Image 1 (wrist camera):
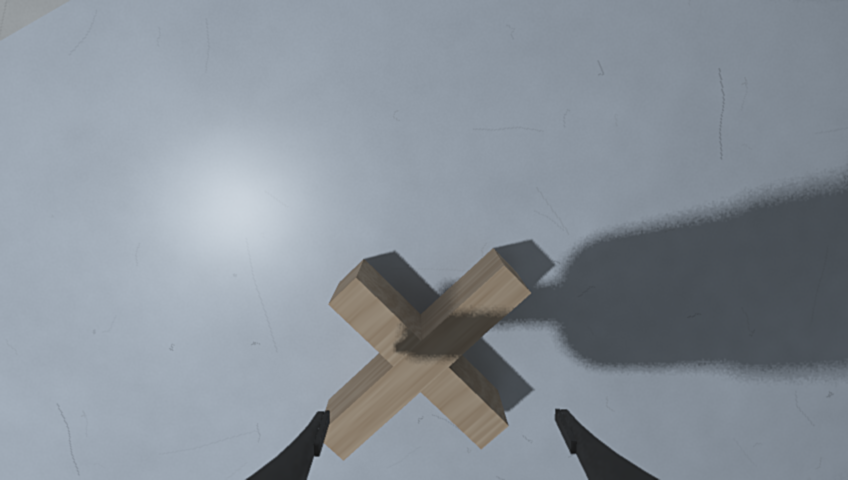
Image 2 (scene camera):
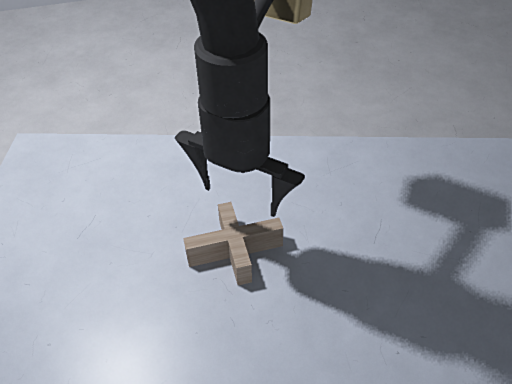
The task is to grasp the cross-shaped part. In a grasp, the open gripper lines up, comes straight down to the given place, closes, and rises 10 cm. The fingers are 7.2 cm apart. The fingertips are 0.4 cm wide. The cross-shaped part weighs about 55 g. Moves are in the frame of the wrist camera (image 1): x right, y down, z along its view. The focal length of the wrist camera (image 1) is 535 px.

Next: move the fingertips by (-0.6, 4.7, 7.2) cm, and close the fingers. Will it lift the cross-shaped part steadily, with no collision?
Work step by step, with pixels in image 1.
Open fingertips: (345, 466) and (503, 464)
Their height above the table: 1.8 cm
Way in: clear.
Between the pads: nothing. They close 1.0 cm to the side of it.
Answer: No
